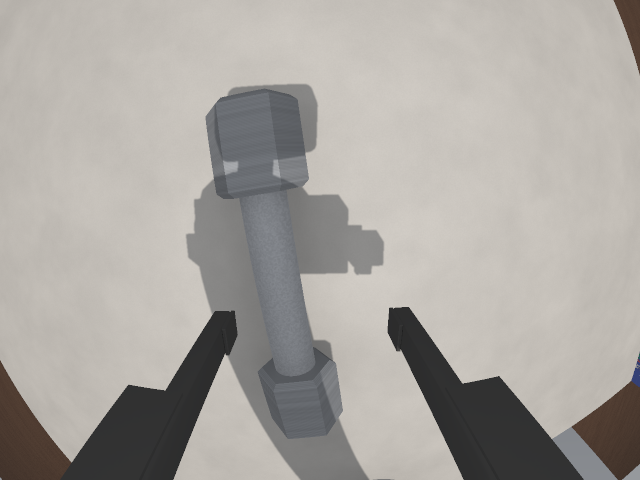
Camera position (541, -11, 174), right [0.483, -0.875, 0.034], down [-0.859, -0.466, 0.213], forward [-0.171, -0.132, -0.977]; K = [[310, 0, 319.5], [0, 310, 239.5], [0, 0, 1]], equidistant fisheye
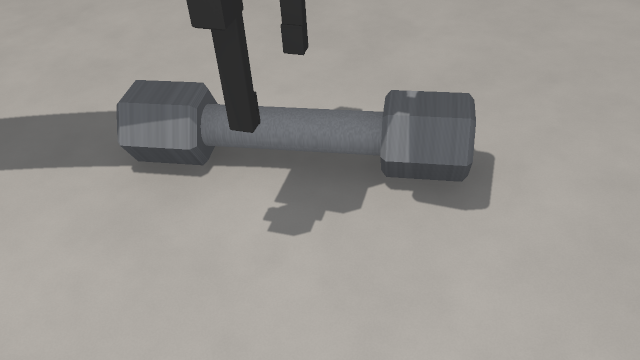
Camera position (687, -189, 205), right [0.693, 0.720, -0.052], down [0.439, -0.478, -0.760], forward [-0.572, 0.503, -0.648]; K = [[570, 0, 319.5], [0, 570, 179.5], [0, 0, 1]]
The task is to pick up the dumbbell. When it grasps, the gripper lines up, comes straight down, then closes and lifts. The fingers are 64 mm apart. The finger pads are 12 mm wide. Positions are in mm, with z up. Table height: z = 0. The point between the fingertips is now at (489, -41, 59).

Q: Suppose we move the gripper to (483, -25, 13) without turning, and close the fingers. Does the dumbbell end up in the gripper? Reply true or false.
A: true
